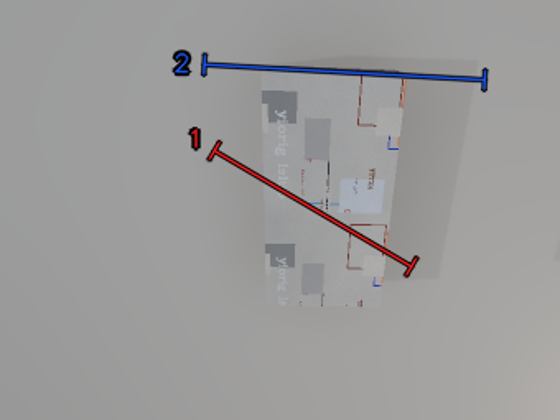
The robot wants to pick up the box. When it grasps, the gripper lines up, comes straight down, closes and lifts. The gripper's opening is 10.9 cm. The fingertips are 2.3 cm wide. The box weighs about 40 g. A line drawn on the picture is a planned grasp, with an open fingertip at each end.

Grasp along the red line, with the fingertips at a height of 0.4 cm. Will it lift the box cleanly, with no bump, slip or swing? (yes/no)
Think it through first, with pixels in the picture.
Open fingertips: [214, 150] and [411, 266]
Way in: clear.
The fingers overlap it by 2.7 cm from their tips.
Width at the pads: 7.0 cm
Once gripped, the pads press on it about 15° from head-on.
Weight: about 40 g
Center of mass: [326, 194], 1.2 cm horizontally from the middle of where it's gripped
The pads can hold that.
Answer: yes
